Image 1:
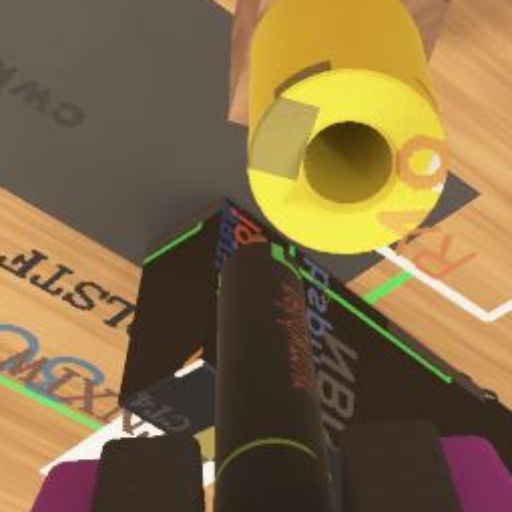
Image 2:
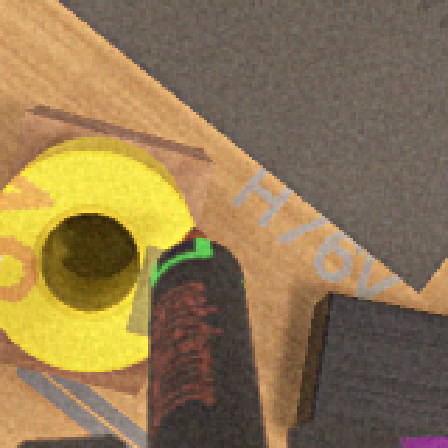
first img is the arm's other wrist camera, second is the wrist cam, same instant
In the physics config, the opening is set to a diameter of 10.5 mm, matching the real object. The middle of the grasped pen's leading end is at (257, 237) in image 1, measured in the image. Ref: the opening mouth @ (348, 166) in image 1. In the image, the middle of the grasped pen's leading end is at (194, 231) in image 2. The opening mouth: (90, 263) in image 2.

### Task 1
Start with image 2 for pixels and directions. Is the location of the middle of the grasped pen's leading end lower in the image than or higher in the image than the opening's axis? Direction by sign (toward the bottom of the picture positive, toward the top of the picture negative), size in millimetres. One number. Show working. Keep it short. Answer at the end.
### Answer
Leading end at (194, 231), opening at (90, 263)
Gap along the axis ≈ 9.2 mm
Pushed straight in, it lands at (190, 222)
Its miss has a component of 40.6 px toward the top of the picture
Scale that way ≈ 9.61 px/mm
Offset = 40.6 / 9.61 = 4.2 mm
Answer: -4.2
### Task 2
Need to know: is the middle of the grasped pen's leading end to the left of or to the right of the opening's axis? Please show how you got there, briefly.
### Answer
Leading end at (194, 231), opening at (90, 263)
Gap along the axis ≈ 9.2 mm
Pushed straight in, it lands at (190, 222)
Its miss has a component of 100.9 px right
Scale that way ≈ 9.64 px/mm
Offset = 100.9 / 9.64 = 10.5 mm
Answer: Right
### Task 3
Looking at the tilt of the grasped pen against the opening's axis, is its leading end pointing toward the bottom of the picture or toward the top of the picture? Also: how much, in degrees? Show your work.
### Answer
Leading end at (194, 231)
30 mm back along its center line: (200, 342)
If it were straight, that would be at (208, 269)
The difference has a component of 74.6 px toward the bottom of the picture
At about 12.3 px/mm, that's 74.6 / 12.3 = 6.1 mm
Its rear end leans asin(6.1 / 30) = 12° that way, so its leading end points toward the top of the picture
Answer: Up, 12 deg
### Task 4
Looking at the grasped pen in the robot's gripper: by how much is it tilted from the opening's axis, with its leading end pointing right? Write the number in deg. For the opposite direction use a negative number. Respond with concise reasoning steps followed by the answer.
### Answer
Leading end at (194, 231)
30 mm back along its center line: (200, 342)
If it were straight, that would be at (208, 269)
The difference has a component of 7.9 px left
At about 12.4 px/mm, that's 7.9 / 12.4 = 0.6 mm
Its rear end leans asin(0.6 / 30) = 1° that way, so its leading end points right
Answer: 1
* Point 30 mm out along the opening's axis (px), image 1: (363, 301)
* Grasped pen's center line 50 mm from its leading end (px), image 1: (268, 421)
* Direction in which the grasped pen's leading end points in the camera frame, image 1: [-0.06, -0.41, 0.91]
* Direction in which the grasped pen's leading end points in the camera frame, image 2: [-0.06, -0.41, 0.91]
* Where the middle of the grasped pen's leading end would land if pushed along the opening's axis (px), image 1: (257, 199)
